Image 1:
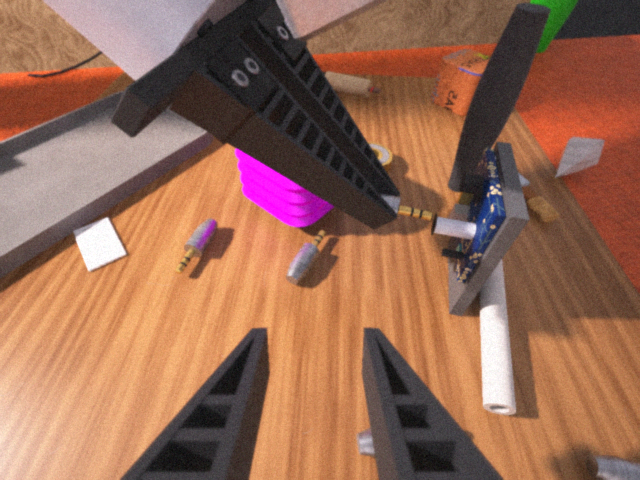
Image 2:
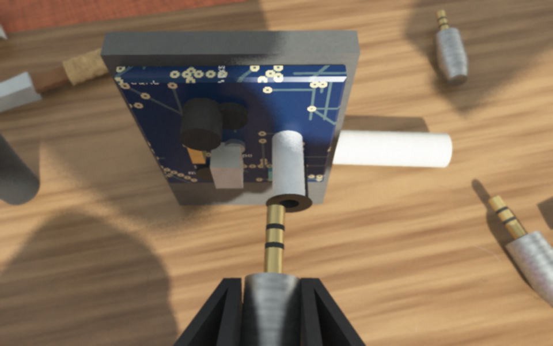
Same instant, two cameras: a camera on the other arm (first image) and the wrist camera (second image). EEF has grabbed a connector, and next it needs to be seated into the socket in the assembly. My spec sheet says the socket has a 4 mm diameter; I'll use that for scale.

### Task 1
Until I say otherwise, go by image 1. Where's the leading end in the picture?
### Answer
(432, 216)
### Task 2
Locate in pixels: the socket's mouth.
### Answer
(434, 224)
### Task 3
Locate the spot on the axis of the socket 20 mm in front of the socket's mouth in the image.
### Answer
(384, 215)
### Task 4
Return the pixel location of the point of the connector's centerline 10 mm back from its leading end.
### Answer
(407, 211)
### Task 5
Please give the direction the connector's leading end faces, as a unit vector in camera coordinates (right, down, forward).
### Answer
[0.96, 0.23, -0.17]
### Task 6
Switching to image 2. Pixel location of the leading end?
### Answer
(276, 205)
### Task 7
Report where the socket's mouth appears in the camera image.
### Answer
(289, 203)
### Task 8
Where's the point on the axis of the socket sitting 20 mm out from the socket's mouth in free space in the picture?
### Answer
(291, 310)
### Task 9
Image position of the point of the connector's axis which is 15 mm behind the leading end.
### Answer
(272, 285)
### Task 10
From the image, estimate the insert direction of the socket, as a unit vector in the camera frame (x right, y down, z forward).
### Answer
[-0.01, -0.88, 0.47]
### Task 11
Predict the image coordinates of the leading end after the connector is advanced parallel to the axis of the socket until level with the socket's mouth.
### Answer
(276, 200)
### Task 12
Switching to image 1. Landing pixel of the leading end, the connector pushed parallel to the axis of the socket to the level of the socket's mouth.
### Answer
(435, 217)
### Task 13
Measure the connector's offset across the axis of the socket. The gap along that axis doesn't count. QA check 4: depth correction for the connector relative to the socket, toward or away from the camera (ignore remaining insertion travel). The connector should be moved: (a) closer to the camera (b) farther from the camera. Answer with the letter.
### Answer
a
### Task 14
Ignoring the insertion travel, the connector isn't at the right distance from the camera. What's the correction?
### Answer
Bring it closer to the camera.
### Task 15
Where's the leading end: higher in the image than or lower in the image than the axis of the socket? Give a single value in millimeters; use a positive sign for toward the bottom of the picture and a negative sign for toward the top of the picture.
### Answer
-3.0
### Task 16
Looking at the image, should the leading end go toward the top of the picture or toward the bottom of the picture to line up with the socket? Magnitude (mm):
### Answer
3.0 mm down
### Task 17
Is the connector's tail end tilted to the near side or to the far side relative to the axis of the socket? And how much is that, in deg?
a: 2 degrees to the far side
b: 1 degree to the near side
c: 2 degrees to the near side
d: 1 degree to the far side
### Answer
a
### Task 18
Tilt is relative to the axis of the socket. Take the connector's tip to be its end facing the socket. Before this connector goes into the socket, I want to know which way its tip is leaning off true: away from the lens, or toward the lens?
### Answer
Toward the lens
